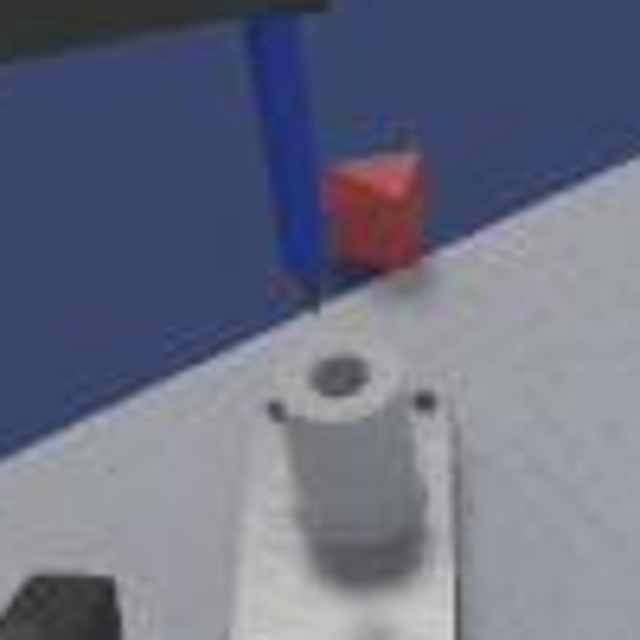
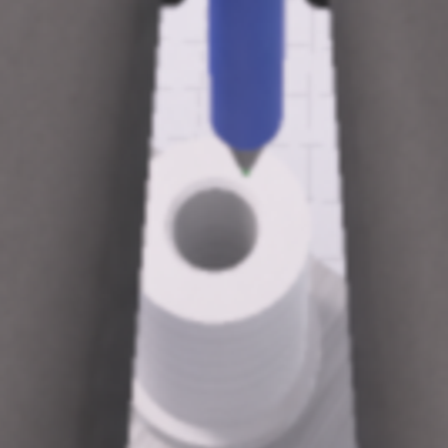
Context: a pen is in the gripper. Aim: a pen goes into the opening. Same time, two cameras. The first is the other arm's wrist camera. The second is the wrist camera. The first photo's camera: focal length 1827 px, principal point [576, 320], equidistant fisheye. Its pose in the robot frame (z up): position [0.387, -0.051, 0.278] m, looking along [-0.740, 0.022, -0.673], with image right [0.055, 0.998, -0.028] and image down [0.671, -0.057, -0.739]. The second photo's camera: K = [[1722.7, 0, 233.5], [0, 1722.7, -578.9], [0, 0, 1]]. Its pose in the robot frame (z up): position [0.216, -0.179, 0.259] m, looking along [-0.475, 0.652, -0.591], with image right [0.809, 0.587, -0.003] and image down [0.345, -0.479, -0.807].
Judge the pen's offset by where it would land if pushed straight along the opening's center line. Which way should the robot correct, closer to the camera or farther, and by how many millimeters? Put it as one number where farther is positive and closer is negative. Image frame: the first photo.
+5.5 mm
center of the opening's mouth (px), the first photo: [339, 373]
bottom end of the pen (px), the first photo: [316, 316]
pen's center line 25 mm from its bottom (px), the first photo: [298, 203]
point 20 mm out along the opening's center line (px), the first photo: [326, 292]
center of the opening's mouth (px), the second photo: [215, 225]
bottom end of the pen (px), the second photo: [246, 174]
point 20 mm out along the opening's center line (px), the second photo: [213, 136]
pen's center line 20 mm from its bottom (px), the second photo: [246, 75]
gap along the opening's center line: 19.7 mm
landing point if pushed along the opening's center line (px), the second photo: [245, 261]
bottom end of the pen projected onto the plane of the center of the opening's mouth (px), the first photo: [329, 396]
